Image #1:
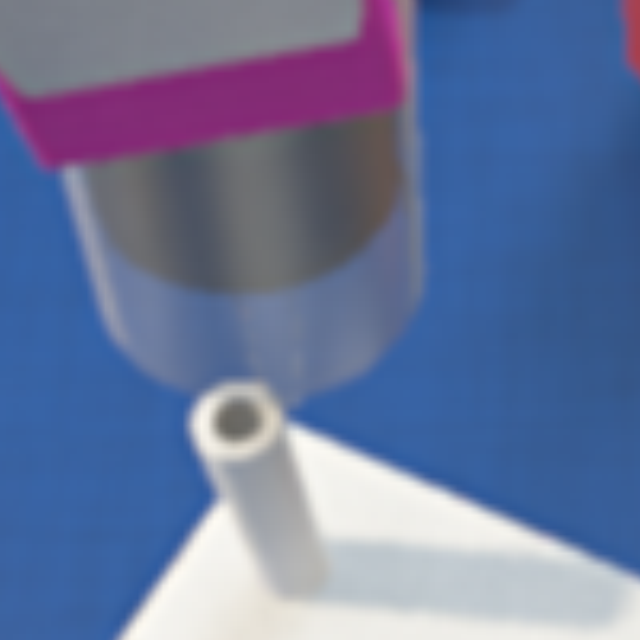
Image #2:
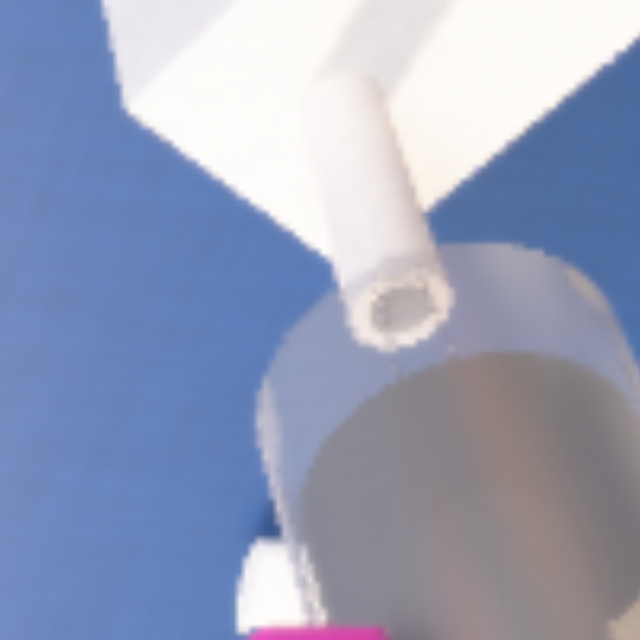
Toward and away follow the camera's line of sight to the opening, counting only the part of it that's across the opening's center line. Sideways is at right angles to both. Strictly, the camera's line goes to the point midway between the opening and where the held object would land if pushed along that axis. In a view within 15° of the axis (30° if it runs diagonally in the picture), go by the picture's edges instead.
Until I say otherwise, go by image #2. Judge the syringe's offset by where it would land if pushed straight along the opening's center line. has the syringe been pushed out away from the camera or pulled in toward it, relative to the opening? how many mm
pulled in toward the camera, 4.0 mm
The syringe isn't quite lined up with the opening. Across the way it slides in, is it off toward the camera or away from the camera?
toward
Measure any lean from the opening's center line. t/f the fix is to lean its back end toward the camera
false
